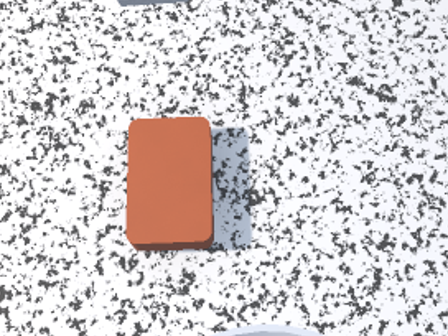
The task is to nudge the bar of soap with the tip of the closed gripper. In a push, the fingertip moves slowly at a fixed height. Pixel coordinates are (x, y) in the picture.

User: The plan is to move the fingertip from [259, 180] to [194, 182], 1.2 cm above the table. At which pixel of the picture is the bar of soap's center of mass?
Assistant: [171, 183]

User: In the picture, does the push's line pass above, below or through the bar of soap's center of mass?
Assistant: Through it

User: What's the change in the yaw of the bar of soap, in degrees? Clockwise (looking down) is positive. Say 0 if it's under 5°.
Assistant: 0
